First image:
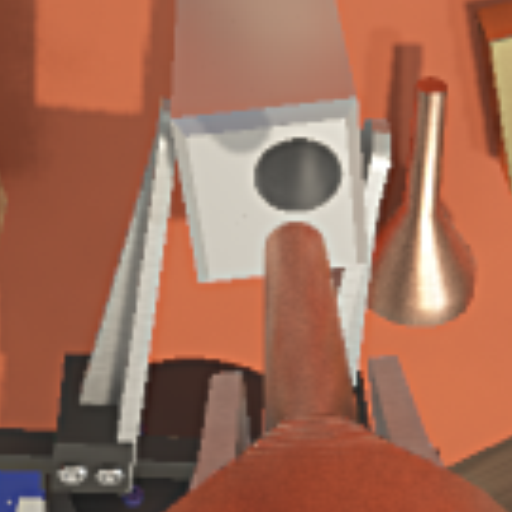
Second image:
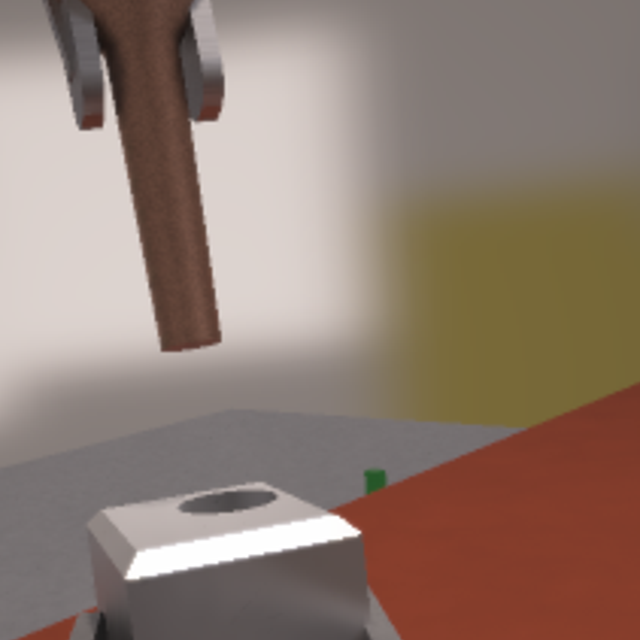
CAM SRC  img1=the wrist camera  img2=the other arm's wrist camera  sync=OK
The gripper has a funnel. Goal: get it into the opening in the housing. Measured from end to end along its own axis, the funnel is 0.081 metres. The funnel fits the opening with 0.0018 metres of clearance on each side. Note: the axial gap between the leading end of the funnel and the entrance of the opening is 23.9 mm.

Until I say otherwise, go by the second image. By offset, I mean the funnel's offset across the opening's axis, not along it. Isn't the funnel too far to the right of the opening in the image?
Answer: No

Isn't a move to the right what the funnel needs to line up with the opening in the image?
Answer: Yes

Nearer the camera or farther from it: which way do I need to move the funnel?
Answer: Nearer the camera.

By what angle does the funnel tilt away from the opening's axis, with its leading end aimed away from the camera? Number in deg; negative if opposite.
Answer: -8

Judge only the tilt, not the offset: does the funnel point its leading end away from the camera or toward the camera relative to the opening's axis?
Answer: Toward
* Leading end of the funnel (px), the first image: [295, 249]
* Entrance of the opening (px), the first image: [297, 176]
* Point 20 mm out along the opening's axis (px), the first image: [306, 248]
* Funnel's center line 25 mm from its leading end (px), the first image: [303, 343]
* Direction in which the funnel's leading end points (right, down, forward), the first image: [-0.04, -0.37, 0.93]
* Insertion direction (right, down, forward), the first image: [-0.06, -0.51, 0.86]
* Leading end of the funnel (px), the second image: [191, 346]
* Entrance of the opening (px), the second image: [227, 501]
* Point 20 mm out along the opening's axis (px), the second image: [211, 370]
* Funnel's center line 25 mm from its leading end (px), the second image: [164, 186]
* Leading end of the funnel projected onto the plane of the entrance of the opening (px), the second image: [210, 499]
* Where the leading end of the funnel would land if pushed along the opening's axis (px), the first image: [285, 161]

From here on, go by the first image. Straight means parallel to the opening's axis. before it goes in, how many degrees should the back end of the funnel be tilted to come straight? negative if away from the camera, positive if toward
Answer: -9°

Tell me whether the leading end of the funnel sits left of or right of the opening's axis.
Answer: Left

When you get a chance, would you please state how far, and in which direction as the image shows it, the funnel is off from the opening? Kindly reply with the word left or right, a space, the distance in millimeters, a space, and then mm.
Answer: left 2 mm
